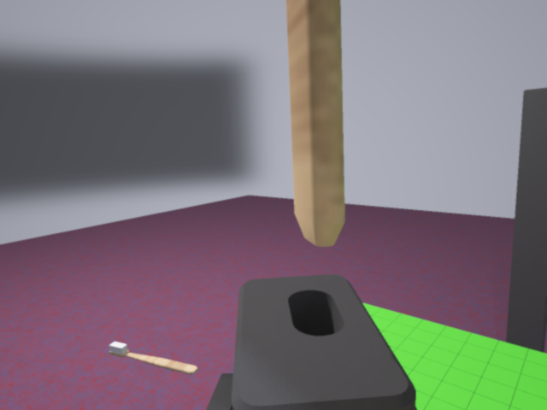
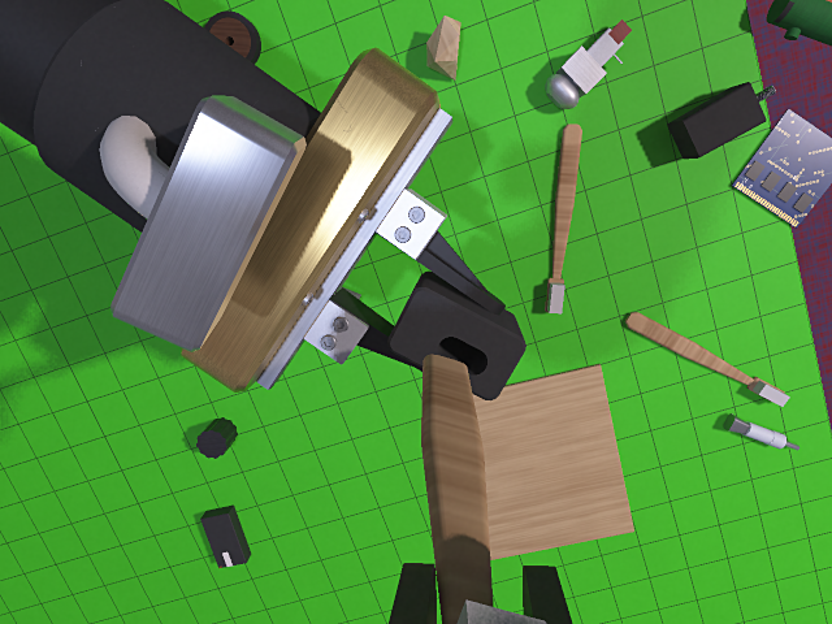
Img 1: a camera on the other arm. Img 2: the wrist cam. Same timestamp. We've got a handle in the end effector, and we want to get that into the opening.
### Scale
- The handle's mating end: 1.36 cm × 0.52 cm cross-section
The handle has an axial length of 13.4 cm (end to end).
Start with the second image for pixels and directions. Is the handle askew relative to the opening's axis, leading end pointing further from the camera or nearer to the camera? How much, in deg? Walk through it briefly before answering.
If it were straight, the handle would be seen about 18° from end-on
It's seen about 19° from end-on
Its rear end leans 19 - 18 = 1° further from the camera, so its leading end points nearer to the camera
Answer: 1° nearer
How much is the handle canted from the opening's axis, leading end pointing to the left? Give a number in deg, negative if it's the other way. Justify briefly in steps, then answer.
Leading end at (444, 362)
50 mm back along its center line: (451, 438)
If it were straight, that would be at (437, 431)
The difference has a component of 14.7 px to the right
At about 4.63 px/mm, that's 14.7 / 4.63 = 3.2 mm
Its rear end leans asin(3.2 / 50) = 4° that way, so its leading end points to the left
Answer: 4
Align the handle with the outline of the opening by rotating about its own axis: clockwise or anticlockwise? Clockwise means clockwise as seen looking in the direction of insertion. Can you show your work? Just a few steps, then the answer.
Across its leading end, its midline runs from (432, 358) to (457, 365)
Matched to the opening, that would run from (433, 356) to (456, 368)
So it's rolled about 10° anticlockwise
Answer: clockwise
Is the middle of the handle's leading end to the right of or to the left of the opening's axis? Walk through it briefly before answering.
Leading end at (444, 362), opening at (462, 356)
Gap along the axis ≈ 15.7 mm
Pushed straight in, it lands at (446, 347)
Its miss has a component of 16.6 px to the left
Scale that way ≈ 3.04 px/mm
Offset = 16.6 / 3.04 = 5.5 mm
Answer: left
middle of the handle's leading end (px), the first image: (318, 240)
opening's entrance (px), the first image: (314, 310)
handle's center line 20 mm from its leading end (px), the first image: (314, 116)
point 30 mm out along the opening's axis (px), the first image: (311, 150)
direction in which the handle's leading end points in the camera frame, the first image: [0.05, 0.99, 0.15]
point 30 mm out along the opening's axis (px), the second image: (462, 387)
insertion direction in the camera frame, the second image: [0.08, -0.21, 0.97]
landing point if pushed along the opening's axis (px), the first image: (320, 327)
